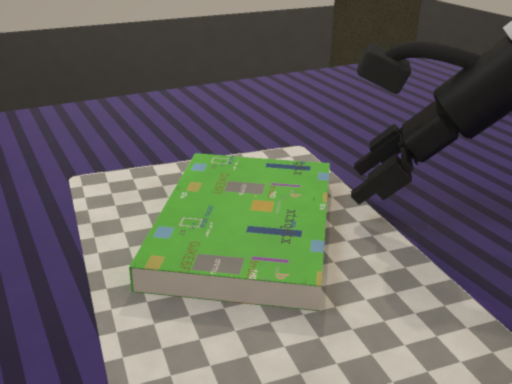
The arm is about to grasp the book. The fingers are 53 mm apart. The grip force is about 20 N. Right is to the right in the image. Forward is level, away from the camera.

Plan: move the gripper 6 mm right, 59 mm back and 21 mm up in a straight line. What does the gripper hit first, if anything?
Nothing
